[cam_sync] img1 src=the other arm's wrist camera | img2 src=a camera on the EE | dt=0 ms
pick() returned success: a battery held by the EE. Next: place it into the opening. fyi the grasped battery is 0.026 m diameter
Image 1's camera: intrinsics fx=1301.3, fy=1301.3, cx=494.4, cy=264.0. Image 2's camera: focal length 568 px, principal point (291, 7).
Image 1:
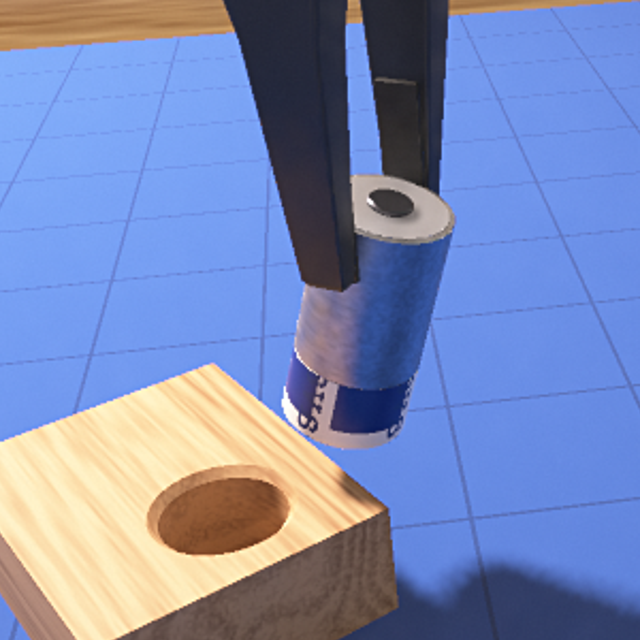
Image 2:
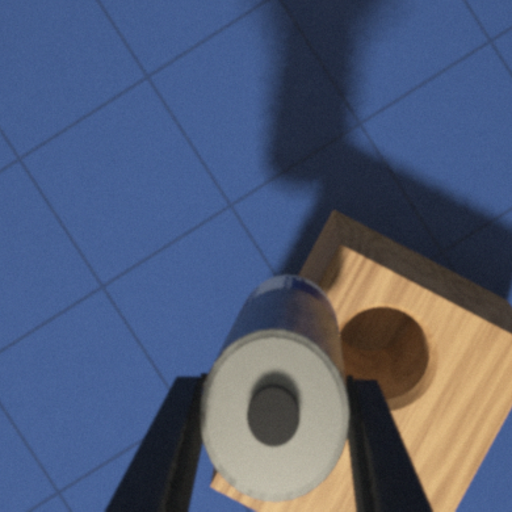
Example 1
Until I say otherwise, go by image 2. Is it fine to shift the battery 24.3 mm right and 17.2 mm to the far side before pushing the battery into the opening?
Not yet. Tilt the battery's back end 16° to the far side, pivoting on its tip. Then make that move, and push it straight in.
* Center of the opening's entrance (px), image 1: (222, 507)
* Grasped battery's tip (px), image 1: (344, 410)
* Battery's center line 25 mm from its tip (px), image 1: (366, 312)
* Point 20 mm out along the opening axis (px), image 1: (209, 423)
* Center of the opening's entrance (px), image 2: (383, 357)
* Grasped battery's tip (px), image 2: (288, 329)
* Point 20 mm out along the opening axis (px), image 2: (396, 410)
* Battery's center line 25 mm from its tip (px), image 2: (282, 363)
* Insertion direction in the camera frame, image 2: [0.01, -0.02, 1.00]
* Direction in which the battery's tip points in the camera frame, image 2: [0.04, 0.26, 0.96]
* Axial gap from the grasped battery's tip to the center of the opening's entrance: 10.8 mm
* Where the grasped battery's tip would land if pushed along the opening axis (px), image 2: (288, 306)
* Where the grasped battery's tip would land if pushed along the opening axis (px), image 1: (349, 453)
